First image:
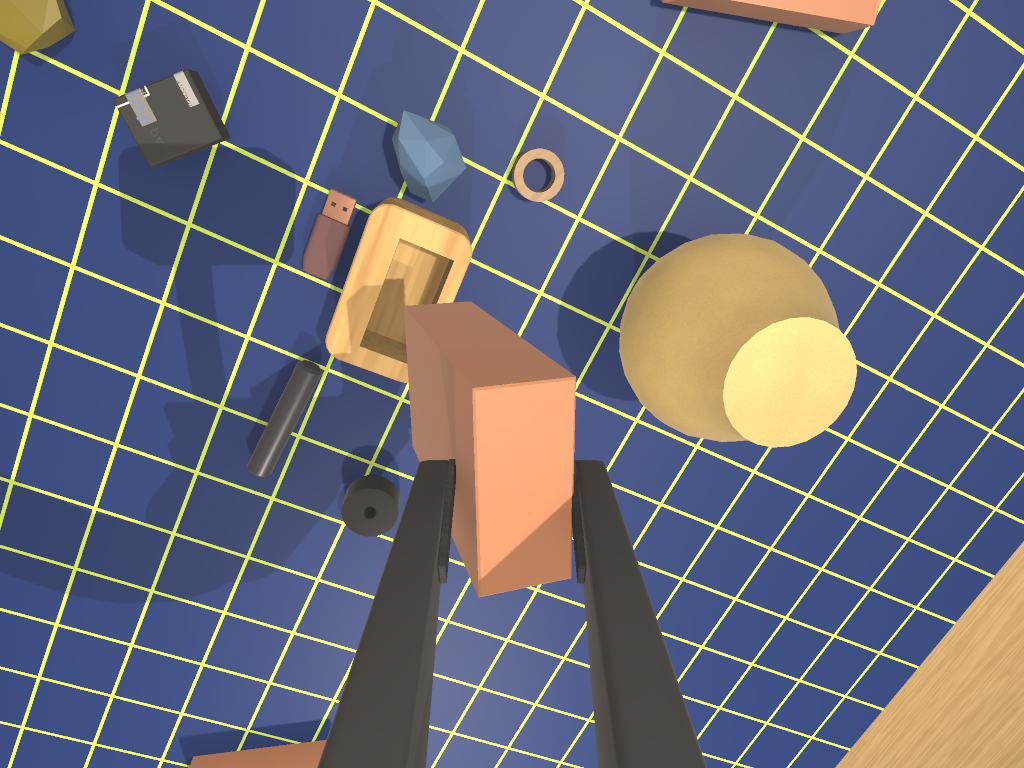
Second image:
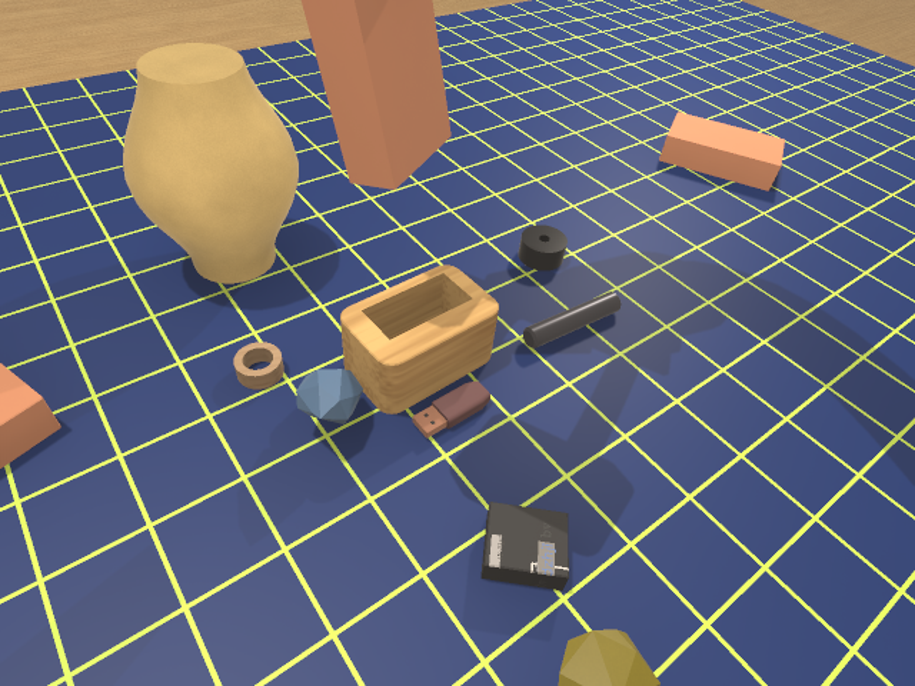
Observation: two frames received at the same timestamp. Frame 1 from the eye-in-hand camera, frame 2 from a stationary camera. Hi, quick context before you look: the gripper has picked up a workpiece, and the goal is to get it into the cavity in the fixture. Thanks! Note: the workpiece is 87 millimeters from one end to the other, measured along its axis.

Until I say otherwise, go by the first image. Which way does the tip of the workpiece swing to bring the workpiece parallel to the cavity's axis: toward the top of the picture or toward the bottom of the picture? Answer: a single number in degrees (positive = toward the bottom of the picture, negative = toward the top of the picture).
-2

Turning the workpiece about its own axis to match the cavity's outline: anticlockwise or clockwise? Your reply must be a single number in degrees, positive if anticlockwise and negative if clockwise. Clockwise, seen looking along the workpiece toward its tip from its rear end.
-24

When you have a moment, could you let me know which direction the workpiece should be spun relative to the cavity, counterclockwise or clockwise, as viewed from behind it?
Clockwise

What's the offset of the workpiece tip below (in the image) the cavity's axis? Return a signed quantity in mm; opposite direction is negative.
7.7

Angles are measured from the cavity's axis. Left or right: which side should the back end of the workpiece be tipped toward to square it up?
Left

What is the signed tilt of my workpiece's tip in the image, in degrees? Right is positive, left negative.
-12°
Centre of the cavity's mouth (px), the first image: [406, 304]
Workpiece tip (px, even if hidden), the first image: [440, 374]
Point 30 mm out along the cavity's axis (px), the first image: [402, 322]
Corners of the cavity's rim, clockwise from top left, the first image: [400, 238], [454, 260], [411, 365], [359, 346]
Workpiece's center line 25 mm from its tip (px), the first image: [458, 398]
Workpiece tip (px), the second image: [402, 159]
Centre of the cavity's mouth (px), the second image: [418, 304]
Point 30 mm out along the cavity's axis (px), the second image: [420, 256]
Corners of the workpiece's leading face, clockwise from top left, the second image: [351, 183], [409, 133], [449, 137], [395, 189]
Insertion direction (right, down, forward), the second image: [-0.08, 0.70, 0.71]
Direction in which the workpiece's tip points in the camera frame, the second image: [0.12, 0.74, 0.66]
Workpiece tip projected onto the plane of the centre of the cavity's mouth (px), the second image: [400, 285]
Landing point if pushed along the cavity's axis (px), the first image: [440, 320]

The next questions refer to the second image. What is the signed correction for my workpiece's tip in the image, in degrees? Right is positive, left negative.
-11°
